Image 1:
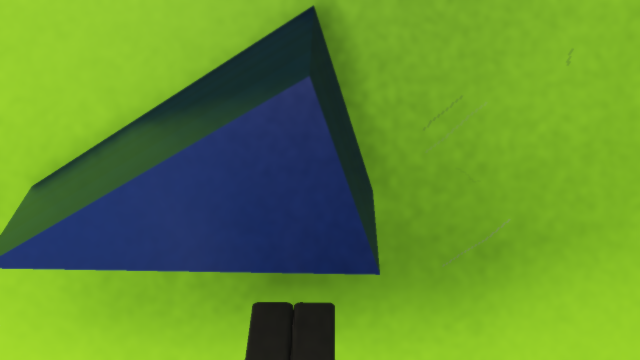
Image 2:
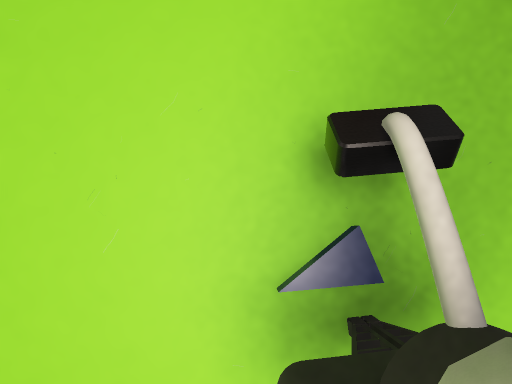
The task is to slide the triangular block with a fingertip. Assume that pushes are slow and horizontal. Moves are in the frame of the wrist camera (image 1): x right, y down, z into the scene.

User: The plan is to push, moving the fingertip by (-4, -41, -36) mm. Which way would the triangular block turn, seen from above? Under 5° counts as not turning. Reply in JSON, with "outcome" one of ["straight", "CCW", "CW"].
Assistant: {"outcome": "CCW"}

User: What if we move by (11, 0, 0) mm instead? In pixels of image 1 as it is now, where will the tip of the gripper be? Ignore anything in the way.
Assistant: (337, 316)
